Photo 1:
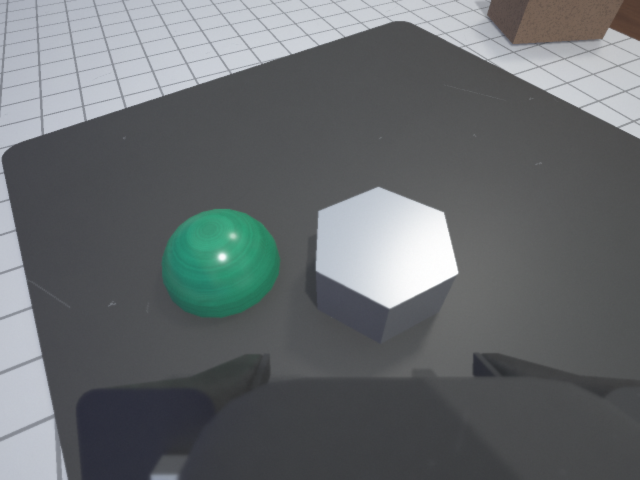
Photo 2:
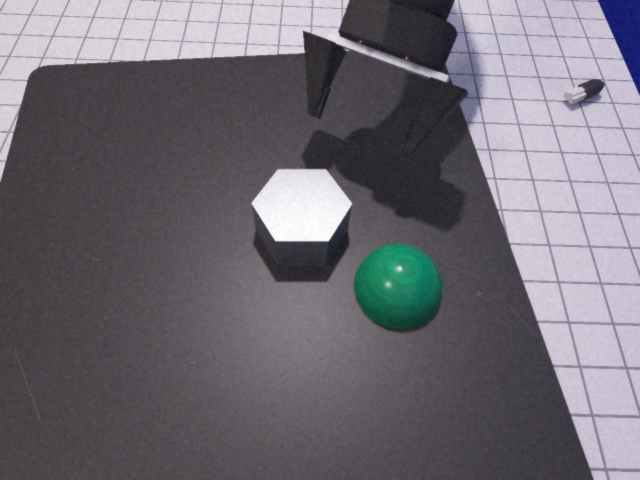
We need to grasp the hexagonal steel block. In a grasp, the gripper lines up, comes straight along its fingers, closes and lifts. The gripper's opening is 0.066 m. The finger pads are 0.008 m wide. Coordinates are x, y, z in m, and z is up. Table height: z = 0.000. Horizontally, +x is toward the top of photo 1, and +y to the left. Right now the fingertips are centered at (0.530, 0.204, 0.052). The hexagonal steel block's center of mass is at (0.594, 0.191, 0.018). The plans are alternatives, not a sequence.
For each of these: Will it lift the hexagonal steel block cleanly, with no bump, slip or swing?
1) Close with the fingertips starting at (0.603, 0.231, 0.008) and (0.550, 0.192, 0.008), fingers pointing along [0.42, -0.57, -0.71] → No.
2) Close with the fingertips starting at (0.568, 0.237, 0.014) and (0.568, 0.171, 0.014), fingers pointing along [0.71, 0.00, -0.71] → No.
